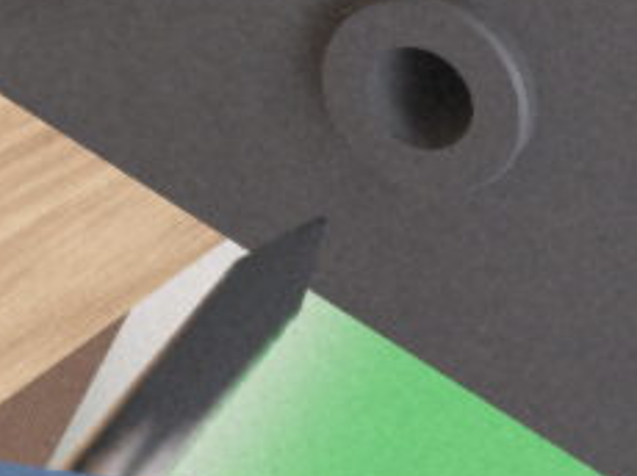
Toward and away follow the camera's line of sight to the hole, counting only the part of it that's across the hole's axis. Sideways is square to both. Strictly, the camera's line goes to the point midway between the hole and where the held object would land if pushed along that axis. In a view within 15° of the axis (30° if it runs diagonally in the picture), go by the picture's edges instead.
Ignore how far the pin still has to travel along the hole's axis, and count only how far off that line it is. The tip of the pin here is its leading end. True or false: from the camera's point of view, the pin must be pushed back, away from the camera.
False
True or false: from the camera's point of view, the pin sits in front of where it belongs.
False
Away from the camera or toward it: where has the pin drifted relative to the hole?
Away from it
